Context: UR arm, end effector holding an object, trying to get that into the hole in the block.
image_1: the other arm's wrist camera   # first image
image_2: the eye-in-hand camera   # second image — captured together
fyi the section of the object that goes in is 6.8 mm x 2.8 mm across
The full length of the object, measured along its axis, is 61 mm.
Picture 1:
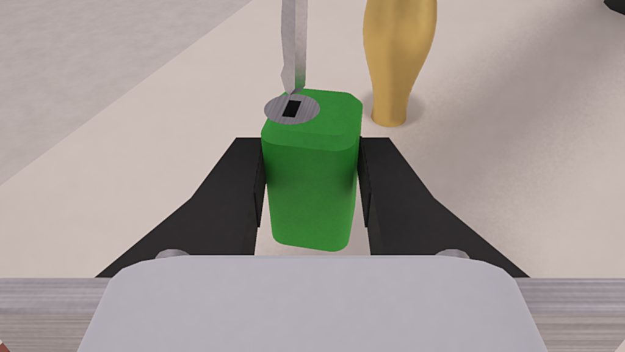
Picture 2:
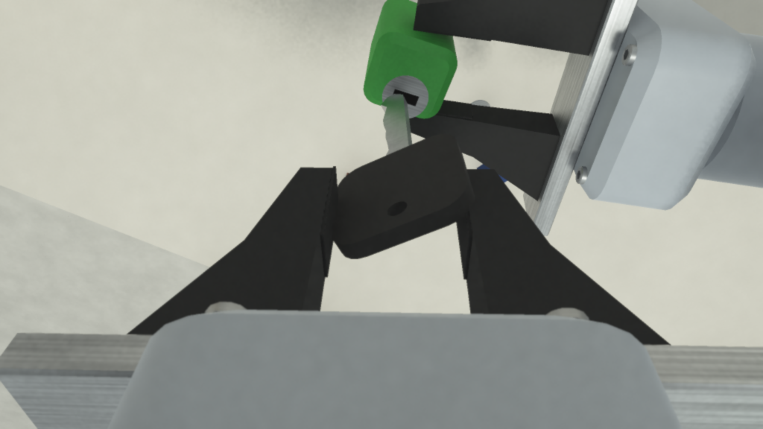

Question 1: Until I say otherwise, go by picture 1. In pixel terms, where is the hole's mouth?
[291, 108]
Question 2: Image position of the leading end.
[292, 91]
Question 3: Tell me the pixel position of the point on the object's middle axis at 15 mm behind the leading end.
[292, 28]
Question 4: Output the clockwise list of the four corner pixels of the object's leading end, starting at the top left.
[284, 90], [295, 87], [299, 91], [289, 95]
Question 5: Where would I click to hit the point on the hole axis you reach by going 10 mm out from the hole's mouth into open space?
[289, 68]
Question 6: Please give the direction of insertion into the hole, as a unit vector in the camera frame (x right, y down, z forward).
[0.01, 0.75, 0.66]
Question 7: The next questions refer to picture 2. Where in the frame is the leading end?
[393, 99]
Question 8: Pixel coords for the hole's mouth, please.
[405, 97]
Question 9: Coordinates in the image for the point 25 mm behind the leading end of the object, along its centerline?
[396, 141]
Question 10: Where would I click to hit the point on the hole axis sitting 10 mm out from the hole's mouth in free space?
[404, 114]
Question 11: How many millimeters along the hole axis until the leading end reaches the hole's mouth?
2.6 mm
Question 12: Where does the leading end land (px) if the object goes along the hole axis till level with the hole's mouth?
[393, 95]
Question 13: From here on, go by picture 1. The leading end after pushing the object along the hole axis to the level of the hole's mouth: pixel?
[292, 101]
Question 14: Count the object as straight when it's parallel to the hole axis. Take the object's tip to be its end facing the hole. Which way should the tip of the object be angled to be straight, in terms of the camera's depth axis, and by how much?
Toward the camera, 3°
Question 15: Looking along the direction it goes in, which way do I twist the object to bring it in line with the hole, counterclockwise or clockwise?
Twist it 43° clockwise.
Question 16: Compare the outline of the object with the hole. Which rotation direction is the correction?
Clockwise
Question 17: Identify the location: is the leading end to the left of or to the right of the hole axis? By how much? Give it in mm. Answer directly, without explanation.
Right, 0.3 mm
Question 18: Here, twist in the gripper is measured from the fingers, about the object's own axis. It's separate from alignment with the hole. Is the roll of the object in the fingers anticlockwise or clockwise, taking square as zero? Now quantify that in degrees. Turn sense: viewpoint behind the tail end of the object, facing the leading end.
Anticlockwise, 25°
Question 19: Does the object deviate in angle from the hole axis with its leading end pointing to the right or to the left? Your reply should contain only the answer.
Left
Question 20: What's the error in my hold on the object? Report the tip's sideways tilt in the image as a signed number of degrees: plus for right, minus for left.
-3°
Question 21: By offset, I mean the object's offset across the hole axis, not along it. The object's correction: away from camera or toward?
Toward the camera.
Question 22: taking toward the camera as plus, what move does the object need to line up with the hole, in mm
+3.3 mm
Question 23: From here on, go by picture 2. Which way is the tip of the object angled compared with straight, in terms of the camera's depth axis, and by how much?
Away from the camera, 3°
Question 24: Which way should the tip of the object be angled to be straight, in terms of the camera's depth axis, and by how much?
Toward the camera, 3°
